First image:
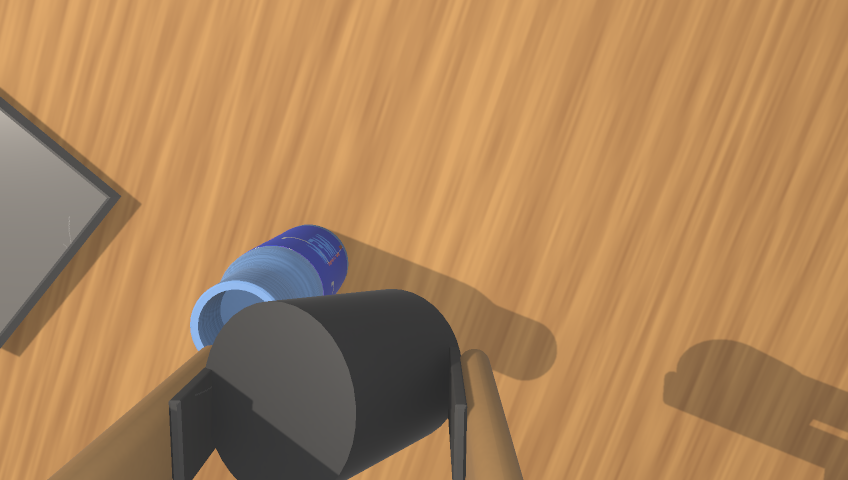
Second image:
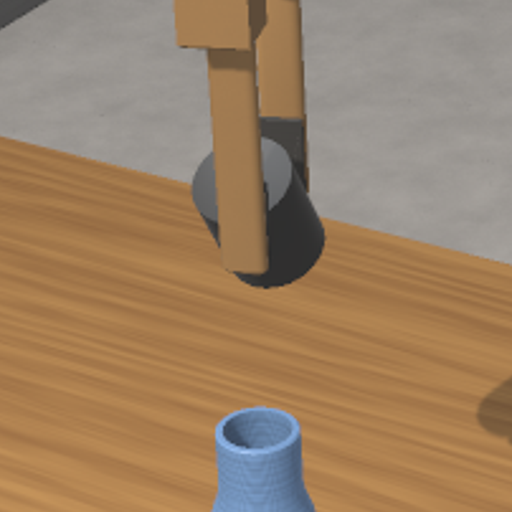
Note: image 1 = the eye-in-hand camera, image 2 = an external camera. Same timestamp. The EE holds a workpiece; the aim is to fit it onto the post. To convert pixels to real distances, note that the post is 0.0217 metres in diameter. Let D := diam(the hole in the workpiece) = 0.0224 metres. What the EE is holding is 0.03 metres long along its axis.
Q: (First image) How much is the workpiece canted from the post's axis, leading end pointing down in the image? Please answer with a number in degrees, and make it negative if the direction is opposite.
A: 8
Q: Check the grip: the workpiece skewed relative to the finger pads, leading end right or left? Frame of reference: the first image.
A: Right
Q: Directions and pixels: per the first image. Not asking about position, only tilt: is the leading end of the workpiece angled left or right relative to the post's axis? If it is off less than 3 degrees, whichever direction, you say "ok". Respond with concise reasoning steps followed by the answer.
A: Leading end at [394, 364]
30 mm back along its center line: [274, 401]
If it were straight, that would be at [381, 444]
The difference has a component of 110.8 px left
At about 7.8 px/mm, that's 110.8 / 7.8 = 14.2 mm
Its rear end leans asin(14.2 / 30) = 28° that way, so its leading end points right
=> Right
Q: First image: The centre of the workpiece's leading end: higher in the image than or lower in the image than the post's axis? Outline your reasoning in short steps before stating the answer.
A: Leading end at [394, 364], post at [237, 328]
Gap along the axis ≈ 32.0 mm
Pushed straight on, it lands at [403, 316]
Its miss has a component of 12.3 px up in the image
Scale that way ≈ 4.31 px/mm
Offset = 12.3 / 4.31 = 2.9 mm
=> Higher
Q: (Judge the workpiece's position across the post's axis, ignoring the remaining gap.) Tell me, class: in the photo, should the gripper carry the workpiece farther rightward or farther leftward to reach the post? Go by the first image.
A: It should carry it farther leftward.
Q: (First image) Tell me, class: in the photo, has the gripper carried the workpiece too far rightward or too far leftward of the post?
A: It has carried it too far rightward.
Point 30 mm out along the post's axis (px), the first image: [184, 375]
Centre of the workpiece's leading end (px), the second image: [276, 246]
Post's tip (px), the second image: [257, 429]
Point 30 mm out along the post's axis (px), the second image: [250, 327]
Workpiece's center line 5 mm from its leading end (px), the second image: [271, 235]
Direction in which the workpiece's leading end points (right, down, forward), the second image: [0.35, 0.48, 0.80]
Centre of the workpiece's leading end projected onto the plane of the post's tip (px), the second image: [282, 352]
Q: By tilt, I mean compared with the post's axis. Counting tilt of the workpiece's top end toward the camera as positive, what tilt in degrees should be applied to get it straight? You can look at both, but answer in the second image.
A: -26°
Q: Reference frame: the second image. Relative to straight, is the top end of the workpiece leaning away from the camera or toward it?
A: It leans 26 degrees toward the camera.
